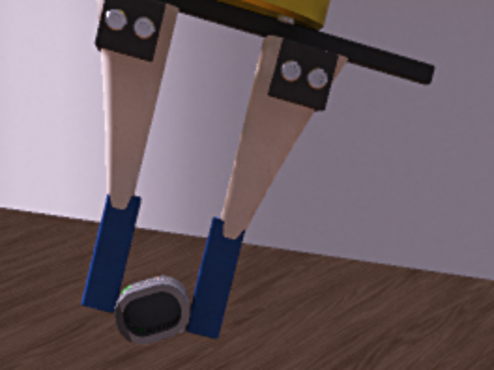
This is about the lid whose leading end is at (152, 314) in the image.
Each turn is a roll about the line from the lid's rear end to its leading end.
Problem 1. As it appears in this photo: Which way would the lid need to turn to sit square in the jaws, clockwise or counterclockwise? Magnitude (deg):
31° clockwise

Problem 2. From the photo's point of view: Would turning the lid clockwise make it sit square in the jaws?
yes

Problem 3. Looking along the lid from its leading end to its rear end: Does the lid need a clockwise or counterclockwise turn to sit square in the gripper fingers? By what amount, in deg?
31° clockwise
